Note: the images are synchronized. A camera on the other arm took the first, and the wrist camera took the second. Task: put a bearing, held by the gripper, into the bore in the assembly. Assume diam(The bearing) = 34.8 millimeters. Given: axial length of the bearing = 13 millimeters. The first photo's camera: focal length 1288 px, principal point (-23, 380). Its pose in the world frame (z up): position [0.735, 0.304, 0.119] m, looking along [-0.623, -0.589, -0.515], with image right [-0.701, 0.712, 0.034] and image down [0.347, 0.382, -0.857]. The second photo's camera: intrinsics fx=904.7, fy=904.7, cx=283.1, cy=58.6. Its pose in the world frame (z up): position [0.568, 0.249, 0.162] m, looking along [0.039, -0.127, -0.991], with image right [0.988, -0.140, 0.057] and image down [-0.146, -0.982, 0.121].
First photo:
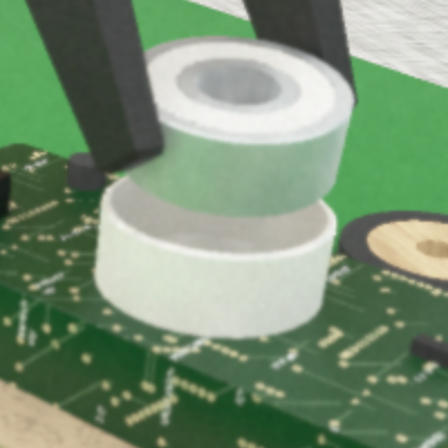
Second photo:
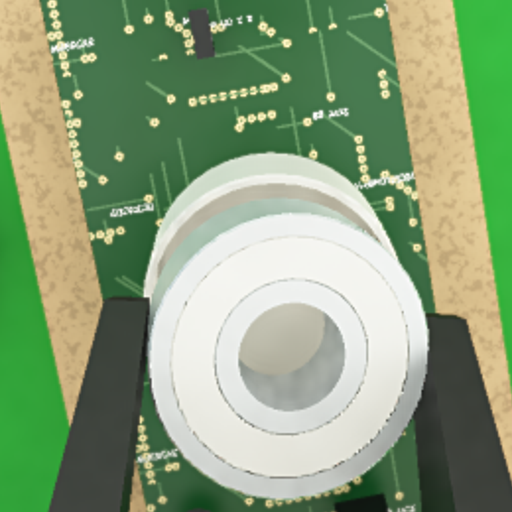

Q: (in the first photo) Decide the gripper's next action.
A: Tilt the bearing's rear end 9° to the far side, pivoting on its leading end. Then guide it straight in.
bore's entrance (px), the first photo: (218, 207)
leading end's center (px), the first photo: (225, 158)
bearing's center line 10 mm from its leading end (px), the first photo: (235, 101)
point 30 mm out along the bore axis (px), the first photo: (244, 23)
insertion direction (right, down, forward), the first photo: [-0.03, 0.86, 0.51]
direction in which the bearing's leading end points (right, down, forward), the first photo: [-0.03, 0.77, 0.64]
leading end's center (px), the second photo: (276, 326)
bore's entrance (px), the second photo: (274, 302)
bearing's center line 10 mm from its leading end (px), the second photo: (288, 349)
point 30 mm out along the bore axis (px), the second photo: (287, 406)
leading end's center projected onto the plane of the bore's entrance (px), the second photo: (273, 302)
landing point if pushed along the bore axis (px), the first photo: (218, 207)
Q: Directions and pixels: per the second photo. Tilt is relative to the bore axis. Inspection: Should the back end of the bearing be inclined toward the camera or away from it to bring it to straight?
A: The back end should be inclined 6° away from the camera.
